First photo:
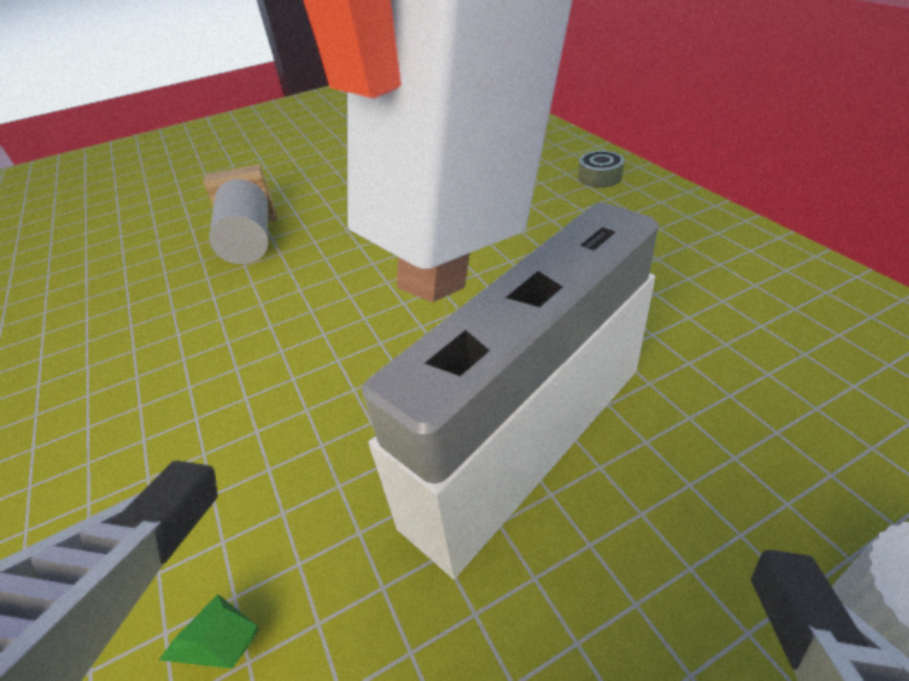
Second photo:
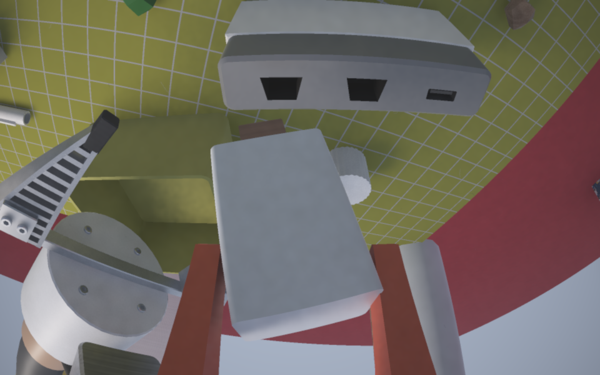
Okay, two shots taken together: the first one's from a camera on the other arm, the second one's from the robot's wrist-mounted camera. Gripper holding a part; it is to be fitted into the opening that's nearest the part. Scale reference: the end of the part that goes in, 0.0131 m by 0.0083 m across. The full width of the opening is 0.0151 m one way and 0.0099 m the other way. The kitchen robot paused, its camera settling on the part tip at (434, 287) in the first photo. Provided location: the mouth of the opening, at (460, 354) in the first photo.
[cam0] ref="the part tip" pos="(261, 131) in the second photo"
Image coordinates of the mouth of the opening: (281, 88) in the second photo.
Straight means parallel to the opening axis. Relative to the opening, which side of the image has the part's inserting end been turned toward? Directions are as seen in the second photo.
Left

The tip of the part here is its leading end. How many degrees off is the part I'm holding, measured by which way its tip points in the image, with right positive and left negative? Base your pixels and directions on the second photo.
-14°

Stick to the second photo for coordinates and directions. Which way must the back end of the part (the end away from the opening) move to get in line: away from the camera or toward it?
Toward it

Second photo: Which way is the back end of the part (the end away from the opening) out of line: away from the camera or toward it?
Away from the camera

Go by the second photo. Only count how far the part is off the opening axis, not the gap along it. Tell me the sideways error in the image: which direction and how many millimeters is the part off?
Left, 5 mm

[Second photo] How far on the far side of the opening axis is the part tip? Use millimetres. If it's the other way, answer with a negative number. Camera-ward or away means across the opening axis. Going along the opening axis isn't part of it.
1
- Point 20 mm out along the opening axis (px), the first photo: (452, 287)
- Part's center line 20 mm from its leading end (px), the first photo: (444, 191)
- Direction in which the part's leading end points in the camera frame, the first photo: [-0.11, 0.81, 0.57]
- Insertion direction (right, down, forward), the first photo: [0.09, 0.73, 0.68]
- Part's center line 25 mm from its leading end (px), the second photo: (276, 196)
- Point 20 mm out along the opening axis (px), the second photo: (279, 122)
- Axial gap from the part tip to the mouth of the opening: 24 mm
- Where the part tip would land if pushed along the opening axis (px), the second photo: (266, 90)
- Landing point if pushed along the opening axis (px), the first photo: (445, 368)

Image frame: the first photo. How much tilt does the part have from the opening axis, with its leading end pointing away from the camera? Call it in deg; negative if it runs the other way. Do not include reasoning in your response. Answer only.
-7

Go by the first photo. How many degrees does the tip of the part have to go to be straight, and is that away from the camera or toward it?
7°, away from the camera
